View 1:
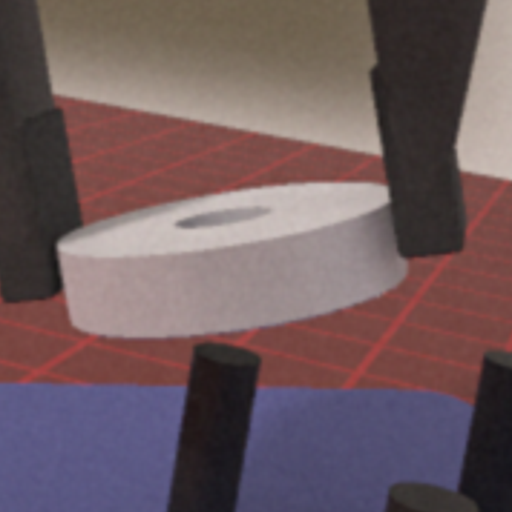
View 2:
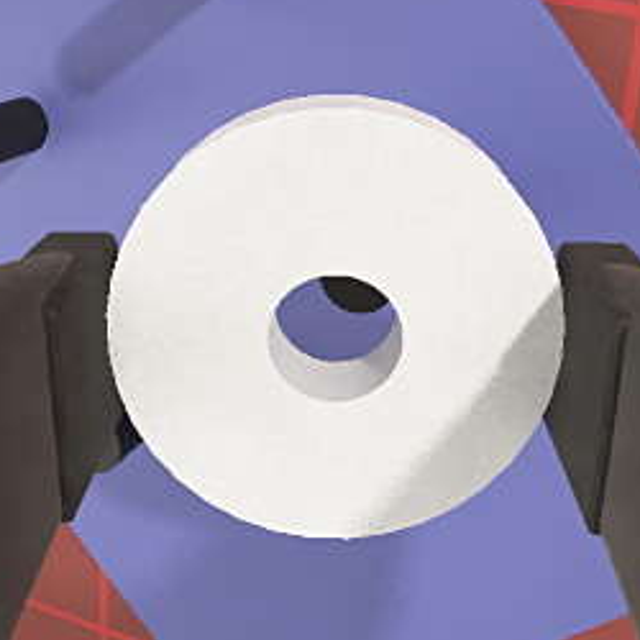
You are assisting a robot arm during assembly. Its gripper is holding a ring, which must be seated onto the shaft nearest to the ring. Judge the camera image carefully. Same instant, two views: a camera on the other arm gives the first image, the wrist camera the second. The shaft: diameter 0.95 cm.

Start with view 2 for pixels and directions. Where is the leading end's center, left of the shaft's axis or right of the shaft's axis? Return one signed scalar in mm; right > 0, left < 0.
+0.3
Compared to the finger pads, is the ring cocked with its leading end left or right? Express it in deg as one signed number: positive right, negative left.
0.0
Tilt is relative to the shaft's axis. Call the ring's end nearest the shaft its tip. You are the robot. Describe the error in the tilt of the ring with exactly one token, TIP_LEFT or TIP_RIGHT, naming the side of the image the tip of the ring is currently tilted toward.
TIP_LEFT
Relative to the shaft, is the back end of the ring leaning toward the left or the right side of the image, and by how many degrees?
Toward the right side, 18.5 degrees
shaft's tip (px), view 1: (227, 353)
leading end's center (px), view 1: (235, 293)
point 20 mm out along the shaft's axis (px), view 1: (250, 213)
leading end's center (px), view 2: (336, 304)
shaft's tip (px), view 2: (357, 275)
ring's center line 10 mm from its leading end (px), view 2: (335, 336)
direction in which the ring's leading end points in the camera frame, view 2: [0.03, -0.35, 0.94]
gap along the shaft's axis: 8.4 mm
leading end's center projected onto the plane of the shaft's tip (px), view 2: (359, 282)
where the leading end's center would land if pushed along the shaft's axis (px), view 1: (226, 351)
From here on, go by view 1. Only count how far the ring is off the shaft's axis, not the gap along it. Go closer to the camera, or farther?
Closer.
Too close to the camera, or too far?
Too far.
